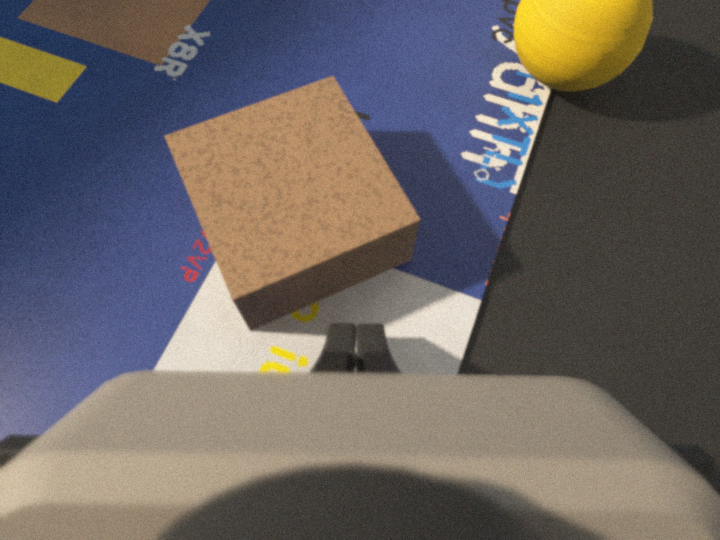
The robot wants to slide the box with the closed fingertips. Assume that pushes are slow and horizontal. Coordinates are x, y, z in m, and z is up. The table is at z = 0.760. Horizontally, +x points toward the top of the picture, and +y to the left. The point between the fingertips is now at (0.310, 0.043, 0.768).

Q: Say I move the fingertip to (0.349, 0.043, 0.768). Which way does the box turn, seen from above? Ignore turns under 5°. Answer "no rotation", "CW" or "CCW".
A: CCW
